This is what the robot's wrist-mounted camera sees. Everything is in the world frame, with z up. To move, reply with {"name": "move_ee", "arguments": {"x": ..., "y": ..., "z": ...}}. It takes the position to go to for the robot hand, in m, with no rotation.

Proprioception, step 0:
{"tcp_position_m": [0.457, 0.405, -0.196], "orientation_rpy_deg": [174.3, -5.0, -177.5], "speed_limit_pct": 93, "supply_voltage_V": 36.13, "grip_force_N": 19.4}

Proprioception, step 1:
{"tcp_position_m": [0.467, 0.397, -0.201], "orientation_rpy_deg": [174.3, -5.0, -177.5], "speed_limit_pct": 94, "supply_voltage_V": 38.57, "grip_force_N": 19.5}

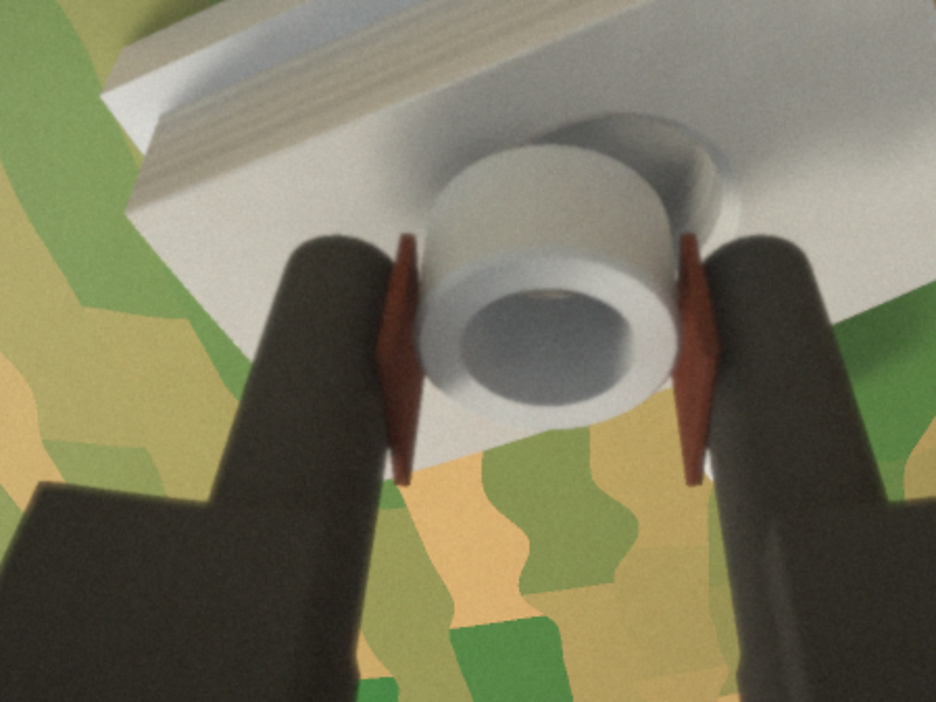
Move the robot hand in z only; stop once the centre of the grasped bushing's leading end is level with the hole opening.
{"name": "move_ee", "arguments": {"x": 0.467, "y": 0.397, "z": -0.205}}

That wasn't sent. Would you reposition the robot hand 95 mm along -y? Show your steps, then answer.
Now at [0.467, 0.397, -0.201]
Move by [0.000, -0.095, 0.000]
x: 0.467 + 0.000 = 0.467
y: 0.397 - 0.095 = 0.302
z: -0.201 + 0.000 = -0.201
So: {"name": "move_ee", "arguments": {"x": 0.467, "y": 0.302, "z": -0.201}}
